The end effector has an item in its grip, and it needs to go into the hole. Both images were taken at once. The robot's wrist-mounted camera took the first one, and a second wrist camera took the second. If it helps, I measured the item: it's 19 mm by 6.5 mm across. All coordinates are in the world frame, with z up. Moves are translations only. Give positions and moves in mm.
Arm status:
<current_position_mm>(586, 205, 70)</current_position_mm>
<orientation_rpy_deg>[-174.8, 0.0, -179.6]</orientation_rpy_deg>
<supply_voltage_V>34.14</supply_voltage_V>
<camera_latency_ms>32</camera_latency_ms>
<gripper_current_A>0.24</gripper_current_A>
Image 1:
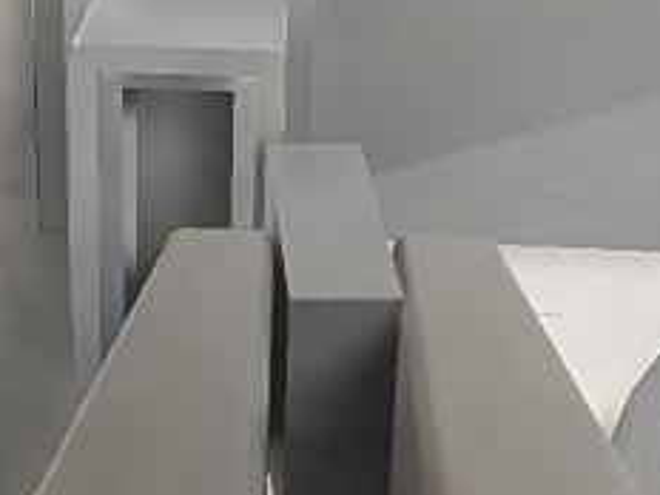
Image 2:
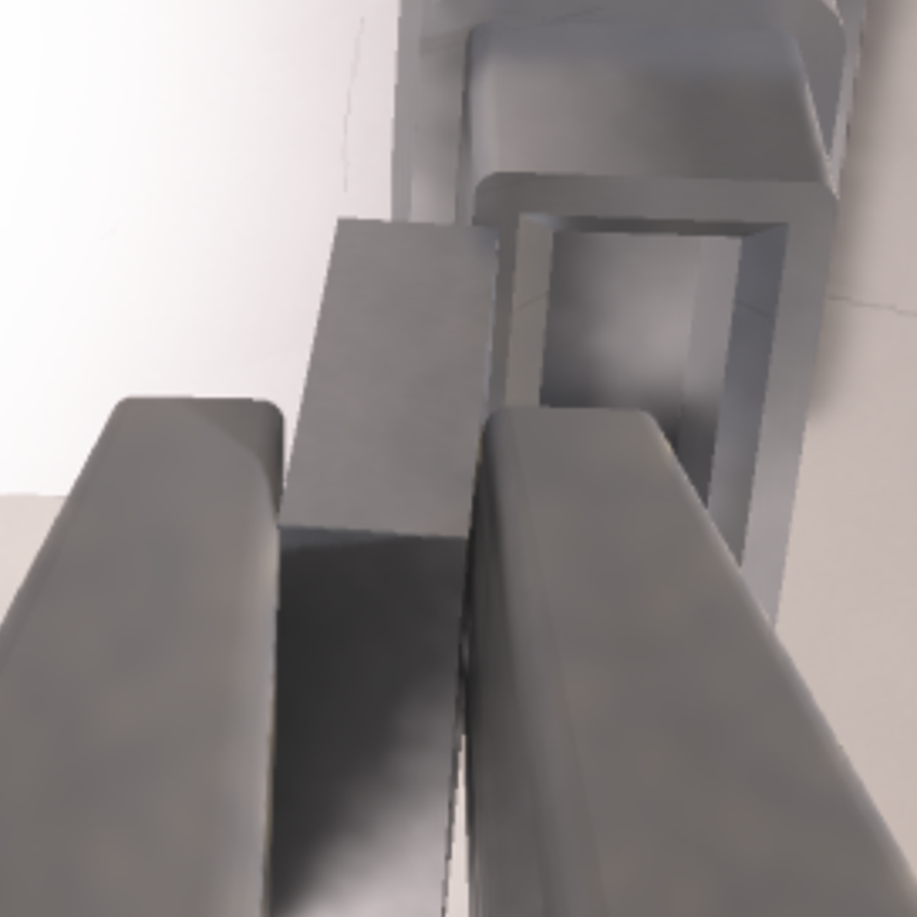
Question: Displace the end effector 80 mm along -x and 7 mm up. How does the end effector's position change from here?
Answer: (-80, 0, 7)

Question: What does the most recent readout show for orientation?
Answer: [-174.8, 0.0, -179.6]
